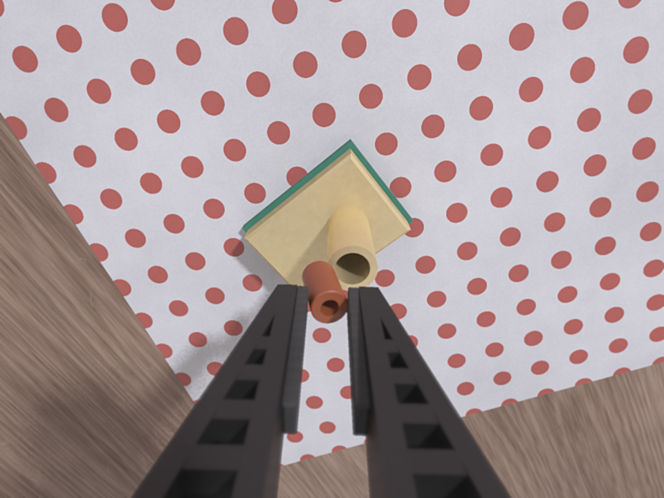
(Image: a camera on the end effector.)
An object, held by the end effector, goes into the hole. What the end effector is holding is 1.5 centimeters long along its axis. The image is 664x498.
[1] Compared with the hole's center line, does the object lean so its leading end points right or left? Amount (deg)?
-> 10.8° left
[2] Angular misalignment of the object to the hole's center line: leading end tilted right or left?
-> left
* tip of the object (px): [318, 275]
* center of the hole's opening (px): [352, 268]
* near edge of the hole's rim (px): [352, 252]
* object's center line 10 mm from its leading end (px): [325, 296]
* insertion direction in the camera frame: [0.00, -0.41, 0.91]
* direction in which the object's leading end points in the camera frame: [-0.19, -0.40, 0.90]
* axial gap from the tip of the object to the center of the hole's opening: 3.5 mm
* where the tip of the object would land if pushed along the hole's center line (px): [318, 269]
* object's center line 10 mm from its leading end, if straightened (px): [317, 296]
